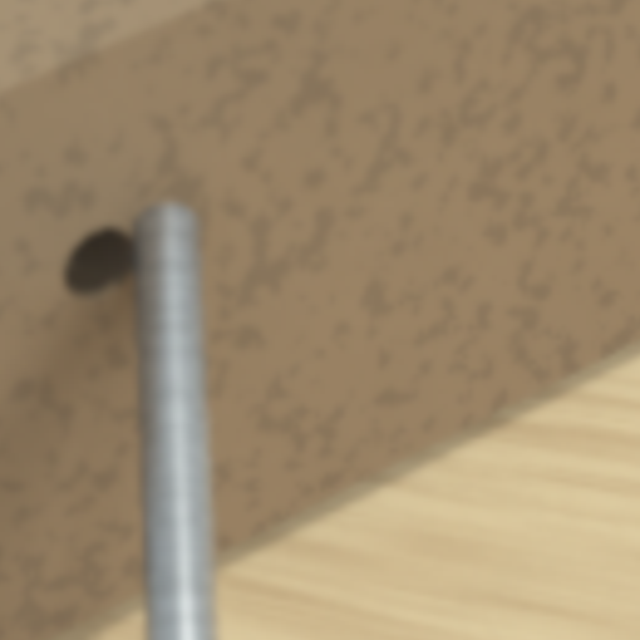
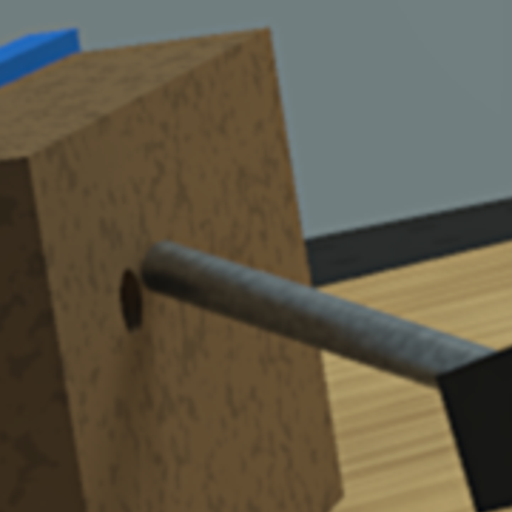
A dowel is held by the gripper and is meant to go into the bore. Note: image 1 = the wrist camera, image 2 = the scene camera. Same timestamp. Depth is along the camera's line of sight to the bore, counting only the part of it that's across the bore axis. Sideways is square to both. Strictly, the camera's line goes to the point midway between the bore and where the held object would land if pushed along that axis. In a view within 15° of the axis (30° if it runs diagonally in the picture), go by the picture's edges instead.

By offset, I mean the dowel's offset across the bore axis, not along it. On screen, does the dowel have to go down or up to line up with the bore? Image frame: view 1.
Down

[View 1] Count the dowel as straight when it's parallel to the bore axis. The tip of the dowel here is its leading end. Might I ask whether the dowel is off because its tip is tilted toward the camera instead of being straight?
No

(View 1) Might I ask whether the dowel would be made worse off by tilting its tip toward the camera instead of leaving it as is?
No

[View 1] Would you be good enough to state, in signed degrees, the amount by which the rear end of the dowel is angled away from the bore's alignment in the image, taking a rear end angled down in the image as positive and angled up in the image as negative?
+34°

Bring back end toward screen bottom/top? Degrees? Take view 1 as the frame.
Toward screen top, 34°

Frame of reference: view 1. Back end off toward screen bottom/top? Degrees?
Toward screen bottom, 34°

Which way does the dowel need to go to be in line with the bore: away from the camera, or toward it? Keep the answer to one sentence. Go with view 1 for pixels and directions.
It needs to go toward the camera.
